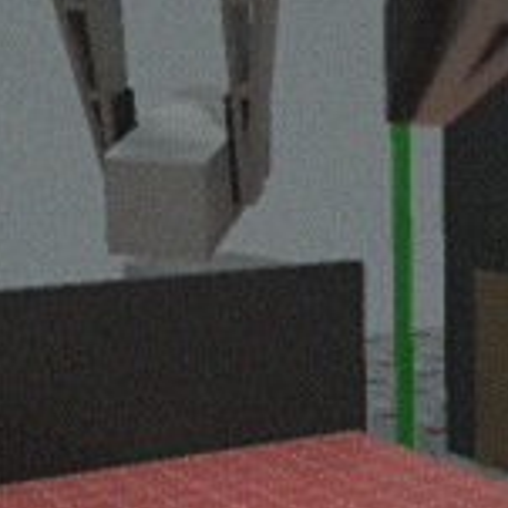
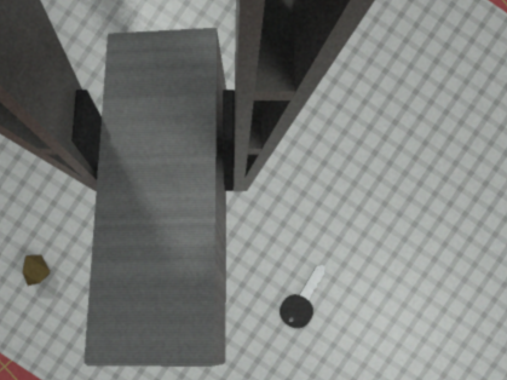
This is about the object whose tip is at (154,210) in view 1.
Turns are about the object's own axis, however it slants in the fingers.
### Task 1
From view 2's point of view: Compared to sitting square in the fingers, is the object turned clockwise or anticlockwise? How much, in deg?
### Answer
Anticlockwise, 5°
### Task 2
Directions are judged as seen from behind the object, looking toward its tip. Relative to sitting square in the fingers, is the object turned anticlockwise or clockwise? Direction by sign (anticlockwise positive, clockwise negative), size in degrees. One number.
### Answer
5
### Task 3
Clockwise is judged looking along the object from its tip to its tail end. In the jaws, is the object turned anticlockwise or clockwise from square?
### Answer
Clockwise
